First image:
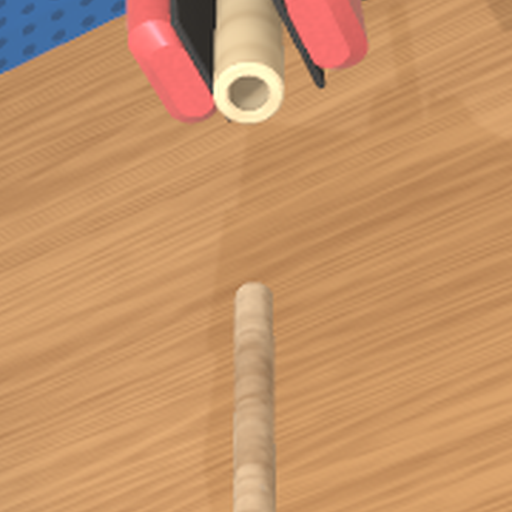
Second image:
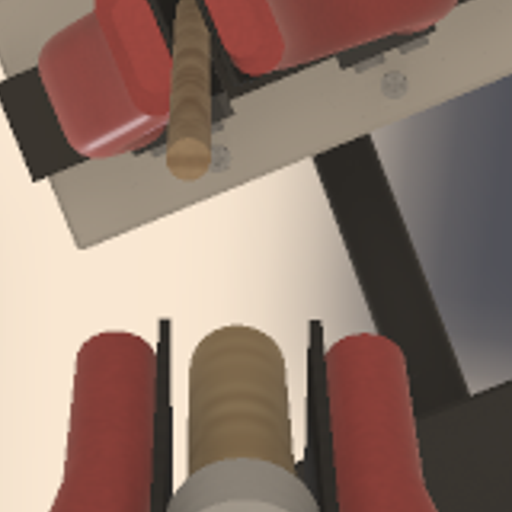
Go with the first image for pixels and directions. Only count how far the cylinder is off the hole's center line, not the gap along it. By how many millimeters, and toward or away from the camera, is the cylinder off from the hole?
12.9 mm away from the camera.
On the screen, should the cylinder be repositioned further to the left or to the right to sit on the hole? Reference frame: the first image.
It should be repositioned further to the left.
